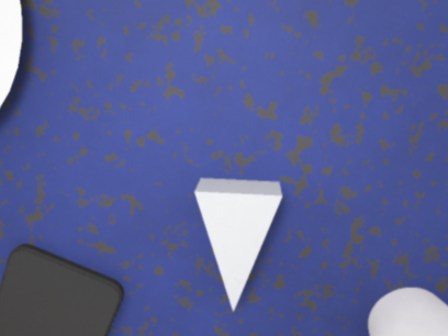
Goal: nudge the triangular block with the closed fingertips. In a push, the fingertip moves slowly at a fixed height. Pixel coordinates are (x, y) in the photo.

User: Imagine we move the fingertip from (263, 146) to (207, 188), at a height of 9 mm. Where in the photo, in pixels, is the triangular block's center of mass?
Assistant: (237, 226)

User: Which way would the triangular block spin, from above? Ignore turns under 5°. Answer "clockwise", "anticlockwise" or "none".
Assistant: anticlockwise
